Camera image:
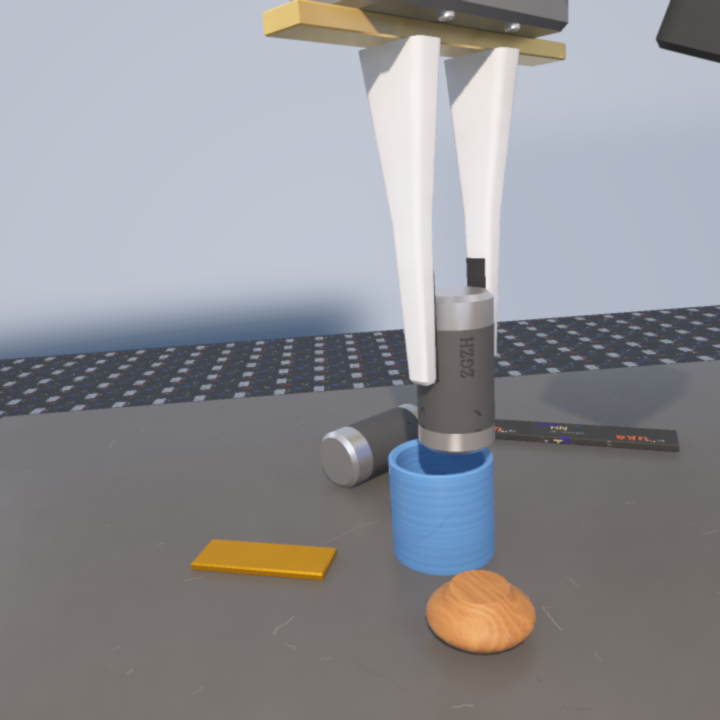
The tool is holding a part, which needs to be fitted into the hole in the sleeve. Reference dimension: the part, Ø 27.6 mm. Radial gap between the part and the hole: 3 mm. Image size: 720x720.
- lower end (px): [456, 442]
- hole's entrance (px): [440, 454]
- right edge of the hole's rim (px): [485, 454]
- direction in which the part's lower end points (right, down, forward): [0.05, 0.97, 0.24]
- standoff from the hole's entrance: 7.0 mm
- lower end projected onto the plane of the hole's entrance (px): [457, 460]
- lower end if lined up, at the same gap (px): [439, 437]

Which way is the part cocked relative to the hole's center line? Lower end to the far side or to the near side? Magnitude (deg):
1° to the near side

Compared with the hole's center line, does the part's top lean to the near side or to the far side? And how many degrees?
1° to the far side

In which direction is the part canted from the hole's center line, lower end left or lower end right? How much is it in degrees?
1° left

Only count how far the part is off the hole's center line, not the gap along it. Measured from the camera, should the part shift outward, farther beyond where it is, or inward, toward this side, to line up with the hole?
Outward

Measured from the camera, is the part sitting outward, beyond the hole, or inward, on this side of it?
Inward
